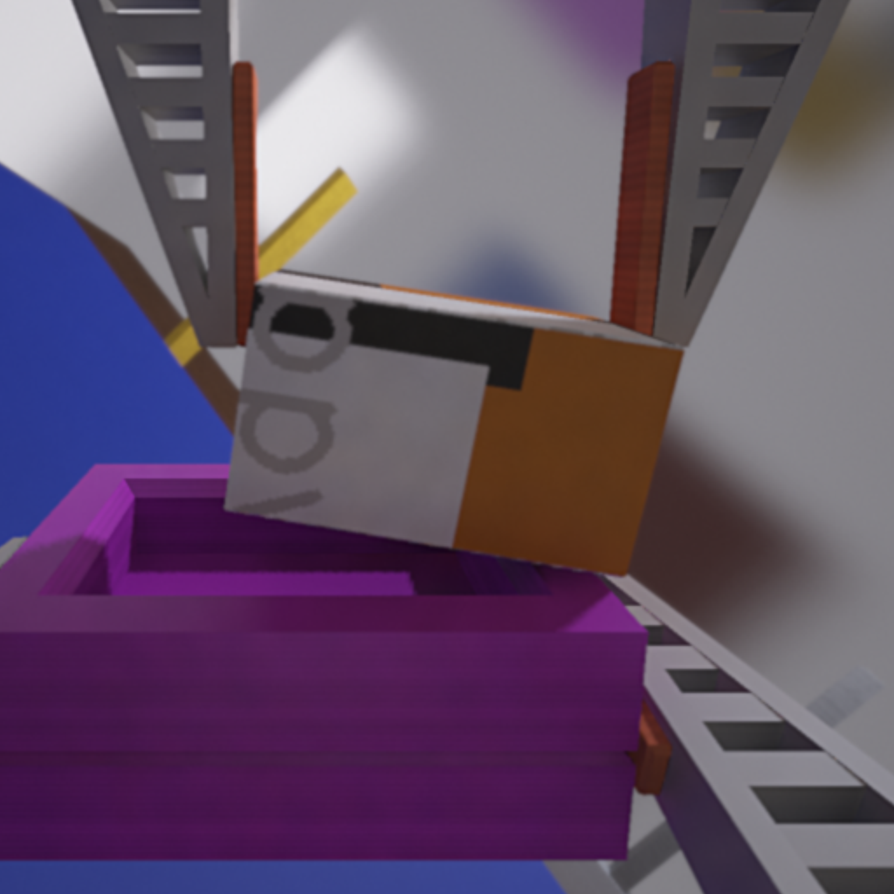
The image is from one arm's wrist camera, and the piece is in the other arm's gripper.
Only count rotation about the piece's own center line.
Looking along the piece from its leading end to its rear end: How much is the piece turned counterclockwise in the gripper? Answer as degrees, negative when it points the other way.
4
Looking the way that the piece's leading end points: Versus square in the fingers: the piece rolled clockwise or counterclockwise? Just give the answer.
clockwise
